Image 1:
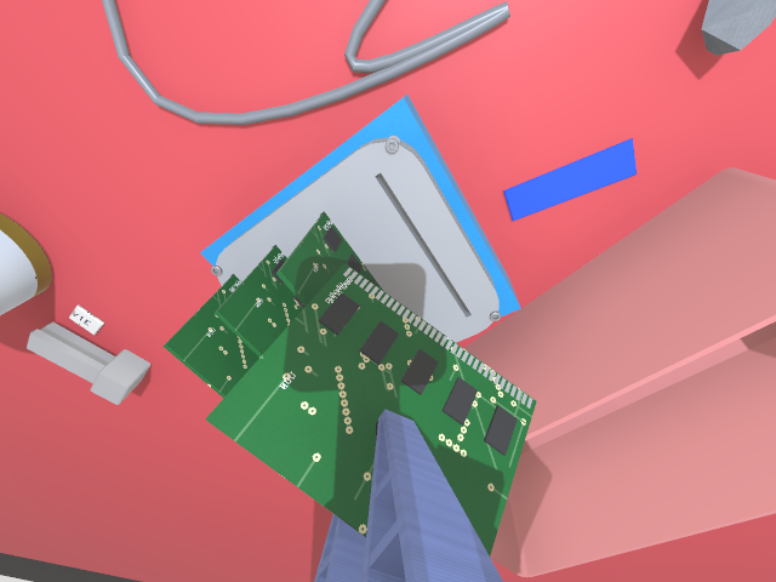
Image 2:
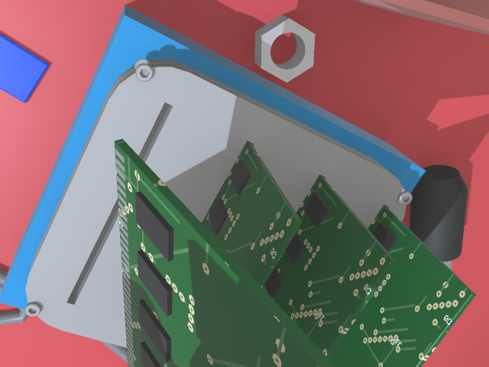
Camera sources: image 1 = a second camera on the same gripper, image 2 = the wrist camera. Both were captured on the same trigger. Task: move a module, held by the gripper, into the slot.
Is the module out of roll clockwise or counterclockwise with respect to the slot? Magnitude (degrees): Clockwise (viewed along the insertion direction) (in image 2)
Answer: Counterclockwise, 29°
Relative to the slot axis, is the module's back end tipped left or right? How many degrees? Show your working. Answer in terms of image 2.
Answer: Leading end at [125, 278]
20 mm back along its center line: [171, 343]
If it were straight, that would be at [125, 339]
The difference has a component of 46.8 px right
At about 5.28 px/mm, that's 46.8 / 5.28 = 8.9 mm
Its back end leans asin(8.9 / 20) = 26° that way, so its leading end points left
Answer: Right, 26°
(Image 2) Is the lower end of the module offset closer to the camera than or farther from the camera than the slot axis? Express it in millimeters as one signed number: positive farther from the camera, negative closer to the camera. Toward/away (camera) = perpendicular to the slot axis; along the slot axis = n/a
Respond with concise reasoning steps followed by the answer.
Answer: Image 2: leading end at [125, 278], slot at [116, 210]
Image 1: leading end at [439, 332], slot at [427, 252]
Let g be the gap along the axis, d the offset away from image 2's camera, and s the offset to the right in image 2
s ≈ 2.6 mm
In image 2 it looks 15.0 mm out along the axis: 0.45 g + 0.89 d - 0.02 s = 15.0
In image 1 it looks 24.6 mm out along the axis: 0.41 g - 0.55 d + 0.72 s = 24.6
Solving: g = 46.5 mm, d = -6.6 mm
Answer: -6.6
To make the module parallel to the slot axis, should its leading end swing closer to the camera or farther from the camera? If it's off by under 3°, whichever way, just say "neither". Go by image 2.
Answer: Farther
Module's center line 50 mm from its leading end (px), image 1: [352, 487]
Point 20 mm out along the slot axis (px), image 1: [427, 275]
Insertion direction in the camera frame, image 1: [0.12, -0.53, 0.84]
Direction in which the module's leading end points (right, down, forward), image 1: [0.49, -0.67, 0.55]
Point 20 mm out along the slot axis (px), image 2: [115, 243]
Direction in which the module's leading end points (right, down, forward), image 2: [-0.59, -0.53, 0.61]
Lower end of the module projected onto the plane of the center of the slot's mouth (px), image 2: [125, 191]
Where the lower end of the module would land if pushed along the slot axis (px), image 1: [436, 265]
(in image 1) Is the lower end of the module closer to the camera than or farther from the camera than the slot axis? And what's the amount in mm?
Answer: Farther, 6.1 mm
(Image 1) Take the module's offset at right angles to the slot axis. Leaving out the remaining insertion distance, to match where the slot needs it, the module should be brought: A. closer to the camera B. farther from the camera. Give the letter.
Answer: A
